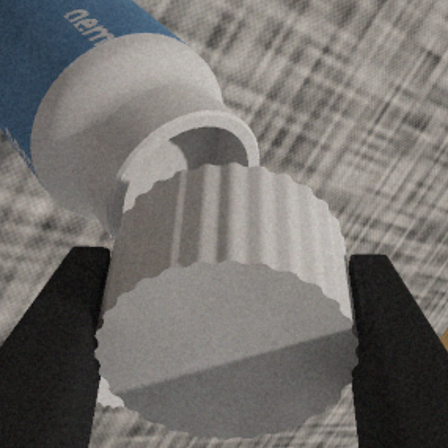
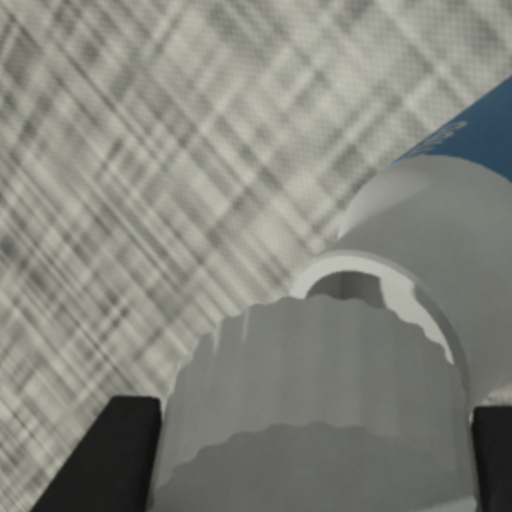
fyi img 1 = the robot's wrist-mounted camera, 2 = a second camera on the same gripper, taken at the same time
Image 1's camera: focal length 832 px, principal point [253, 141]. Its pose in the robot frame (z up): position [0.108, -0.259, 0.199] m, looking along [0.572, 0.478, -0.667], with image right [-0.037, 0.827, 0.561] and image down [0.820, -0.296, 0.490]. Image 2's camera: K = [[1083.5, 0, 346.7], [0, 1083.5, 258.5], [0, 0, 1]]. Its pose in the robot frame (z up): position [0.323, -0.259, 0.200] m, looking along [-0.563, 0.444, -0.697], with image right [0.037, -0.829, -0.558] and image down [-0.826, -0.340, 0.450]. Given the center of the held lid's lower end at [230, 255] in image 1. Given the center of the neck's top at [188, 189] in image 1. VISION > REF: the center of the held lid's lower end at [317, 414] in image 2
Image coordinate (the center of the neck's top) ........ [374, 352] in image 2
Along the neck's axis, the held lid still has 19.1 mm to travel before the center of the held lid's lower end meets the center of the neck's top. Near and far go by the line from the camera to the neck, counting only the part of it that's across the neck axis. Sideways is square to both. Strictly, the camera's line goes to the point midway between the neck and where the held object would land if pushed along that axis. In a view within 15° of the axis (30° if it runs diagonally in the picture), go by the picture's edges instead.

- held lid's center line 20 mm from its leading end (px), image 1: [227, 336]
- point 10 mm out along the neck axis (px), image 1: [214, 216]
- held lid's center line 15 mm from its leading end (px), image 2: [315, 491]
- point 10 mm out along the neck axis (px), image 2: [339, 385]
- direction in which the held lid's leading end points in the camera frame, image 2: [0.00, -0.57, 0.82]
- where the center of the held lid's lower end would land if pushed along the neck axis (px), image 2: [387, 347]
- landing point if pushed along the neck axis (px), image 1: [179, 201]
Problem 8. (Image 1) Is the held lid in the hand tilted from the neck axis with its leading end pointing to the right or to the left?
right
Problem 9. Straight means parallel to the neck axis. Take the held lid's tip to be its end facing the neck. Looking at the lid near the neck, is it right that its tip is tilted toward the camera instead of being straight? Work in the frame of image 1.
No
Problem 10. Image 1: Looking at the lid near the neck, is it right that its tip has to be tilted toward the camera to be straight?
Yes
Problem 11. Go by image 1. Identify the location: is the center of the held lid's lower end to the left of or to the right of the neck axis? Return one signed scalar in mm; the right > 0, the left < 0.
-3
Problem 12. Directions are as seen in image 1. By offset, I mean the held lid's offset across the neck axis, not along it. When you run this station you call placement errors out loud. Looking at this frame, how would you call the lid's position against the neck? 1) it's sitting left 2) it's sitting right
1
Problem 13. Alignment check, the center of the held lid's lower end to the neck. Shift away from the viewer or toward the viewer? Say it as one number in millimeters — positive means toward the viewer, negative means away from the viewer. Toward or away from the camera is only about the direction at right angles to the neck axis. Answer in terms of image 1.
1
